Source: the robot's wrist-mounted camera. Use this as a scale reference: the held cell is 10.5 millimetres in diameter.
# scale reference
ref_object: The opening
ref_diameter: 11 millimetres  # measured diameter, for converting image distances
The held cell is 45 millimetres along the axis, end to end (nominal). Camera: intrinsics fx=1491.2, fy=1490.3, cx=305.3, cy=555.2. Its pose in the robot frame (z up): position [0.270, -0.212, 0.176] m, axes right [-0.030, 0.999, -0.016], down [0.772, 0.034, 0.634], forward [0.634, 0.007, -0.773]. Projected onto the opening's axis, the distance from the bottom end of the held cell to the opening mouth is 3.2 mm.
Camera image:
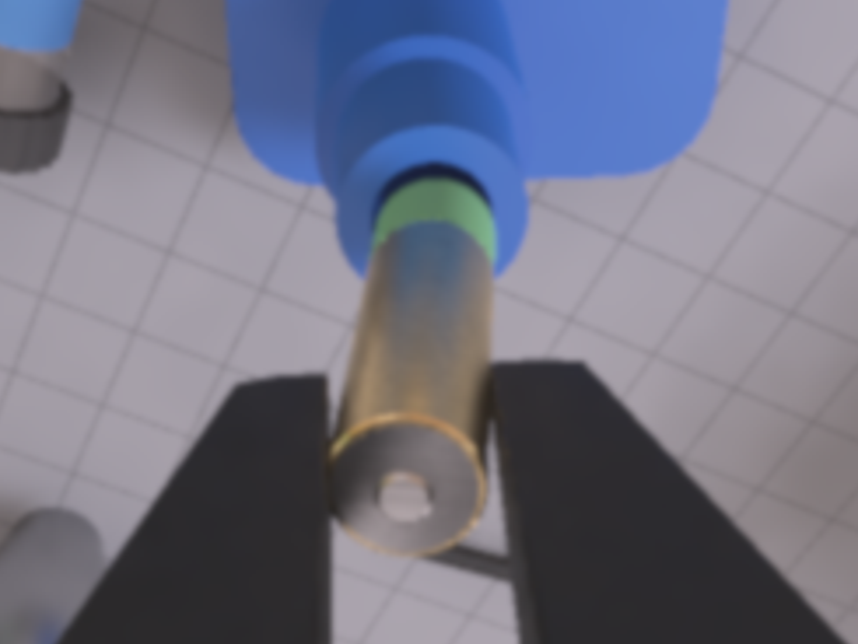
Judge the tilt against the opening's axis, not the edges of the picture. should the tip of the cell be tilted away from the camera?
no
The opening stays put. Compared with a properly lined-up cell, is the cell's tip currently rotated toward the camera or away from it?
The tip is rotated 7° away from the camera.
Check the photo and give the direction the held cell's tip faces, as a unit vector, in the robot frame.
[0.10, 0.10, -0.99]
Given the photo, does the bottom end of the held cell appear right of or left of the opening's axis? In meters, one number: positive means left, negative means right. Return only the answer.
0.000
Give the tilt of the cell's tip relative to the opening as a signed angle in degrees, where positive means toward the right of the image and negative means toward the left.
+5°
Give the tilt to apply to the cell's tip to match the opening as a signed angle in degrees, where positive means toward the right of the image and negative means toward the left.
-5°
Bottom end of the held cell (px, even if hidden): (435, 236)
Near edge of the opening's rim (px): (425, 162)
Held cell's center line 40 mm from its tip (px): (408, 459)
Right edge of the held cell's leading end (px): (492, 230)
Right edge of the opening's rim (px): (492, 210)
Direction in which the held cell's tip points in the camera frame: [0.12, -0.55, 0.83]
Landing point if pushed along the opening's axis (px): (433, 219)
